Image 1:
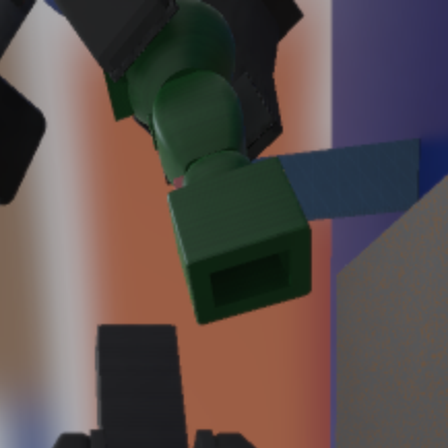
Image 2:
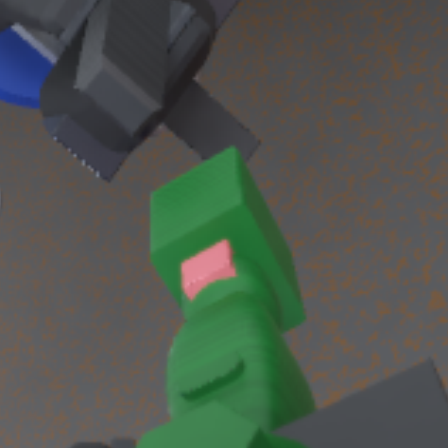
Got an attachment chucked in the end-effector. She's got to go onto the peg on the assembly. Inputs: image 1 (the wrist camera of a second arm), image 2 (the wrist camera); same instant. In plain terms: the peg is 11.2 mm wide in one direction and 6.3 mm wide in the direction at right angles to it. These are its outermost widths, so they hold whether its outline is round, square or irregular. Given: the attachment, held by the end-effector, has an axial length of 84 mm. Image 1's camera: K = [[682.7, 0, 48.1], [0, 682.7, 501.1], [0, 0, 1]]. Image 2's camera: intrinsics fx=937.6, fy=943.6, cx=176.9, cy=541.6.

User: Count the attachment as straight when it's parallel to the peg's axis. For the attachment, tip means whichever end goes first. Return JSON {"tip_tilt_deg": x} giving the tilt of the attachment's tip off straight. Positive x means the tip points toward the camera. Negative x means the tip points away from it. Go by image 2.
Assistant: {"tip_tilt_deg": -8}

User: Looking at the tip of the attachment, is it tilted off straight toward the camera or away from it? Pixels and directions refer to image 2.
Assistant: Away

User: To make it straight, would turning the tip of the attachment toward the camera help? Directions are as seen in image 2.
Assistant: Yes

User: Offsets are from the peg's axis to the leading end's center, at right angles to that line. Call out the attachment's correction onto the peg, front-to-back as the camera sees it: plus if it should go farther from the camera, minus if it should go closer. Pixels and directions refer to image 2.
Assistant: -11 mm

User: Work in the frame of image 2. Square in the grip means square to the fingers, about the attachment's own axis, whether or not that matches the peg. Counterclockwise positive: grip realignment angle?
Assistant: -30°

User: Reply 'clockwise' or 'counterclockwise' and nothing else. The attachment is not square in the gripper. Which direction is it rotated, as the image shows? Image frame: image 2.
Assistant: counterclockwise

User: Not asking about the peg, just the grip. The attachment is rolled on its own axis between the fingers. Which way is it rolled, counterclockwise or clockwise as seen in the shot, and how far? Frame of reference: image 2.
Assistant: Counterclockwise, 30°

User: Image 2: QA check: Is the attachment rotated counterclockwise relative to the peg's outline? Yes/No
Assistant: No

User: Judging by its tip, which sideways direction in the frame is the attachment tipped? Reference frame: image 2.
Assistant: Left

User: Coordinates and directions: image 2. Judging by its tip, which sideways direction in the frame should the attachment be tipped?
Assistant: Right

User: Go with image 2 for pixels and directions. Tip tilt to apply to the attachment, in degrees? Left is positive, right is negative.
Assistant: -2°

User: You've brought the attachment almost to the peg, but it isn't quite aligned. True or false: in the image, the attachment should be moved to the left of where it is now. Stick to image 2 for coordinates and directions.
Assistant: True

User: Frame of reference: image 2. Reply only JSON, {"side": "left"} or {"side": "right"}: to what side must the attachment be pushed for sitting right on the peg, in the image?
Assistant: {"side": "left"}
